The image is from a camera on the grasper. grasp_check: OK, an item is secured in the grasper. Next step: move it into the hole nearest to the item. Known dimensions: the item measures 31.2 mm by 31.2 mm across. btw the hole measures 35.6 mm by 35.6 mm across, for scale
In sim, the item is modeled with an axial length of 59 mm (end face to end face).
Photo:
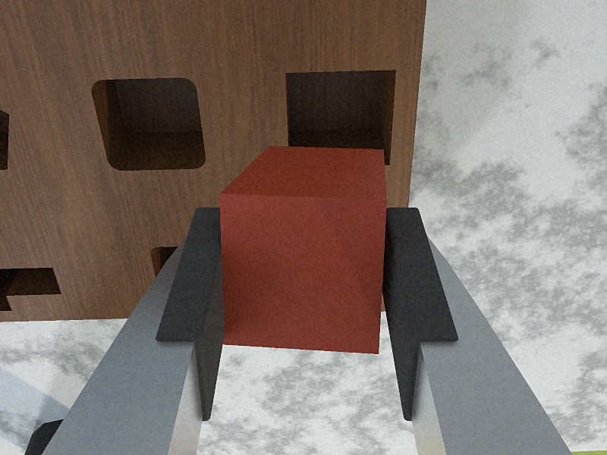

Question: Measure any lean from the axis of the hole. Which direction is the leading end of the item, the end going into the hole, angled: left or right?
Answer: right

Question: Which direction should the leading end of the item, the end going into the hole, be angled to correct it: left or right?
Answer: left

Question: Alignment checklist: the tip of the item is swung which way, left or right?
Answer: right

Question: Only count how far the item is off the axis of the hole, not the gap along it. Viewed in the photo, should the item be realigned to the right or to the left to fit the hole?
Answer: Right

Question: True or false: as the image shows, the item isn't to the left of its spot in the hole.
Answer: False

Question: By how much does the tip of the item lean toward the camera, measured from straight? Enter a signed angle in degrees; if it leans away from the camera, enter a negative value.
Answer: -21.4°

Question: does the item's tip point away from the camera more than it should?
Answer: yes
